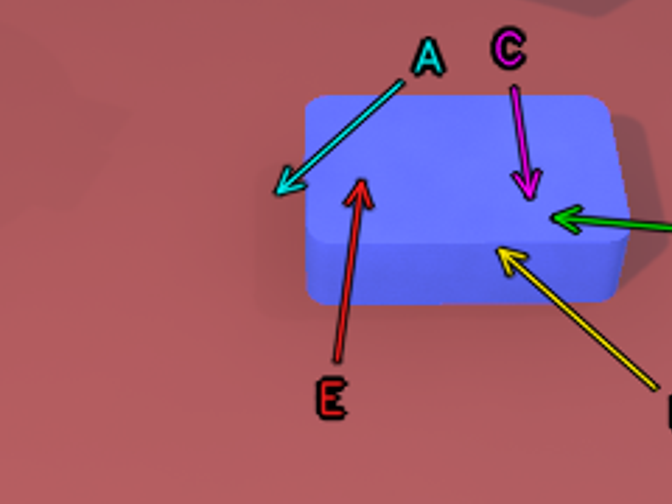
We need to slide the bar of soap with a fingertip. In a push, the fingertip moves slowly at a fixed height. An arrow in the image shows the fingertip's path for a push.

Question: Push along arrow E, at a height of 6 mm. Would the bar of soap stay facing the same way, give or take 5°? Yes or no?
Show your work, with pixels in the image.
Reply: The push goes from (337, 360) to (361, 182).
In the image, it goes mostly up.
The center of mass is at (460, 197). Projected to the push's height, it's at (458, 213).
The push's line passes left of the center of mass.
Pushing up, left of the center of mass, turns it clockwise.
Answer: No
